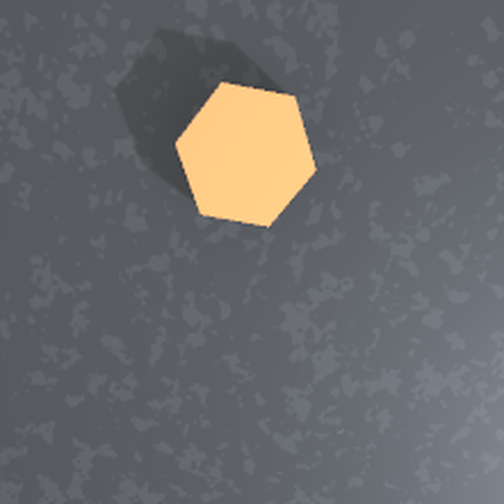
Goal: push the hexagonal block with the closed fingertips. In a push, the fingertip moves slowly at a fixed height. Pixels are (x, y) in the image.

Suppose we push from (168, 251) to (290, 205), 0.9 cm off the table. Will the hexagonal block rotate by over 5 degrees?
Yes.

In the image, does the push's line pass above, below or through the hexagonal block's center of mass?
Below it

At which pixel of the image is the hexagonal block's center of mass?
(244, 154)
